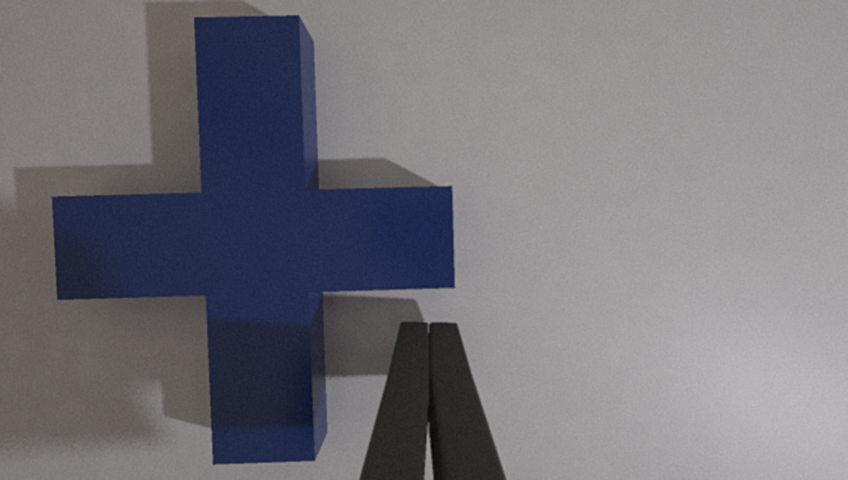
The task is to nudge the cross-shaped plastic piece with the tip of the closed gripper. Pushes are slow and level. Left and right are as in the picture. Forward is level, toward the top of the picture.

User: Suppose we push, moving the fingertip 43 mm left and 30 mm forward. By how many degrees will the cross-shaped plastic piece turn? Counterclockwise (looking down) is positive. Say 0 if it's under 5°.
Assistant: 0

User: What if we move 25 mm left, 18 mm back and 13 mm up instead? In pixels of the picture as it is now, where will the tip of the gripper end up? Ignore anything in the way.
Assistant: (339, 429)

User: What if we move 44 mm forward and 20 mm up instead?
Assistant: (429, 207)

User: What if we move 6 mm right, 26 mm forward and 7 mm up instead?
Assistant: (449, 268)
